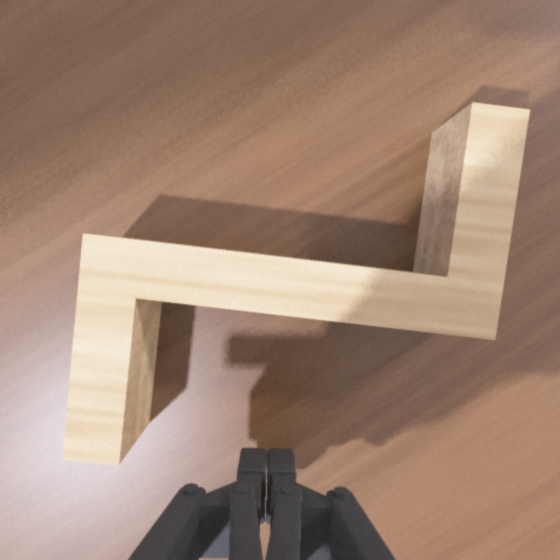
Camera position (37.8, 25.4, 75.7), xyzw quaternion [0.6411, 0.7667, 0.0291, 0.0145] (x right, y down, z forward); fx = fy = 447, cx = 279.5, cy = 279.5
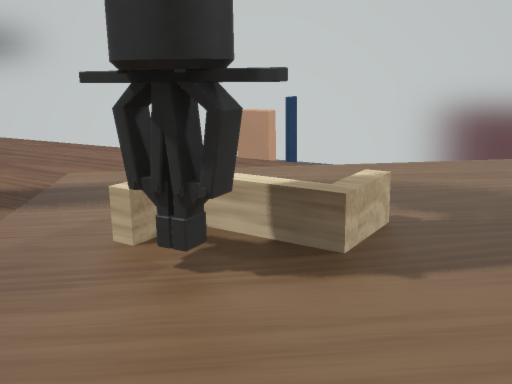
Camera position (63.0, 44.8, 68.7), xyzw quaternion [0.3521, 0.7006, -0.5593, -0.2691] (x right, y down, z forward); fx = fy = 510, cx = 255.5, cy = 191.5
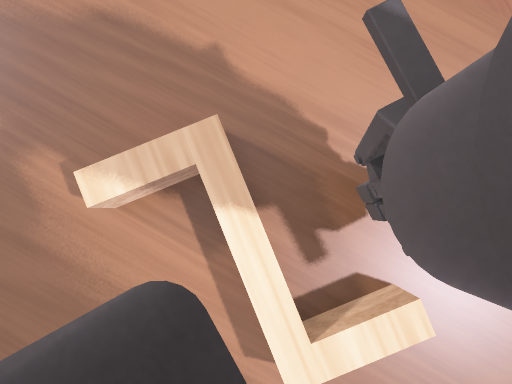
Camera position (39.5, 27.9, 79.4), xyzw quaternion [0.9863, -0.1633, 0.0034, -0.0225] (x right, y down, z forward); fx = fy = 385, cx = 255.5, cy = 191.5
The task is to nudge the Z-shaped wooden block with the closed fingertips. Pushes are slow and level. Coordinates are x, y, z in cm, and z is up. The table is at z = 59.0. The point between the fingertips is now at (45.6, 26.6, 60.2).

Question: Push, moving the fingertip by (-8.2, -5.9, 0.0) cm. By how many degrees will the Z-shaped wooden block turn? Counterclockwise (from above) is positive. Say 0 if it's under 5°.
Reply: -27
